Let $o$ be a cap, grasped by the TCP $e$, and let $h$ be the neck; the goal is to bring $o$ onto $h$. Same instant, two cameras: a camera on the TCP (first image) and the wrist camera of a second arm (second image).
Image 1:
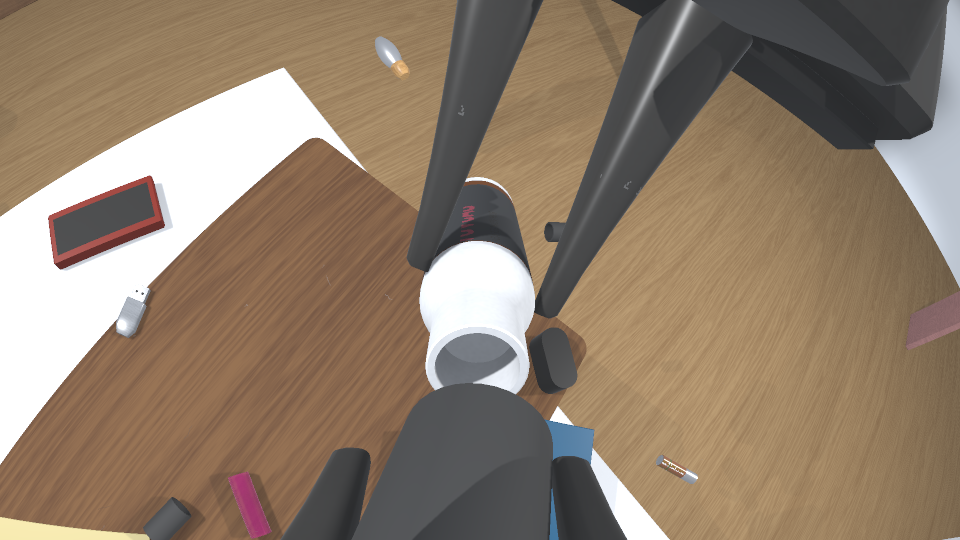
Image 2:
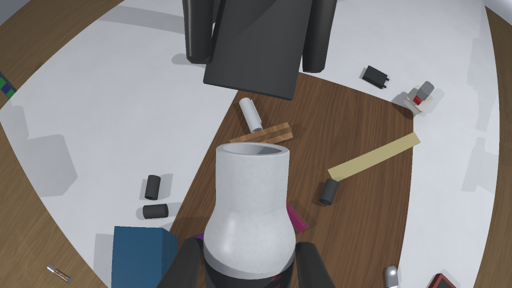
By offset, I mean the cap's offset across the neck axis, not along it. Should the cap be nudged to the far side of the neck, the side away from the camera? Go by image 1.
No
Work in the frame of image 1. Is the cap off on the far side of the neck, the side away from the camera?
Yes
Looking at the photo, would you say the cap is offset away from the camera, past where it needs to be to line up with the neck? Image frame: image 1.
Yes
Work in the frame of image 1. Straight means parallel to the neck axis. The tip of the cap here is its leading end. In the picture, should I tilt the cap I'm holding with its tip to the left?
Yes
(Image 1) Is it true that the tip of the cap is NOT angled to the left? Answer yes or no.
yes
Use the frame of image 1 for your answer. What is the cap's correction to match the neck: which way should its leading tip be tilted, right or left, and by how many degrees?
Left, 8 degrees
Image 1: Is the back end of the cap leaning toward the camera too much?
Yes
